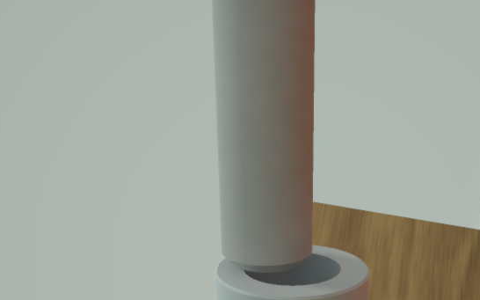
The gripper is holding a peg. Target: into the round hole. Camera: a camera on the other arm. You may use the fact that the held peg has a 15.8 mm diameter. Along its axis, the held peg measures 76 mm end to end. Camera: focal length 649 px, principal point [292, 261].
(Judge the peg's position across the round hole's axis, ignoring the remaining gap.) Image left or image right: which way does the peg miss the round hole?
Image left
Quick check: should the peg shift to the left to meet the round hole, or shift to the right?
It should shift to the right.
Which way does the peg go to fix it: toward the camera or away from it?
Toward the camera, 3 mm.
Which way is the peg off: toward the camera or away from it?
Away from the camera, 3 mm.
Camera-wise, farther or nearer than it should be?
Farther
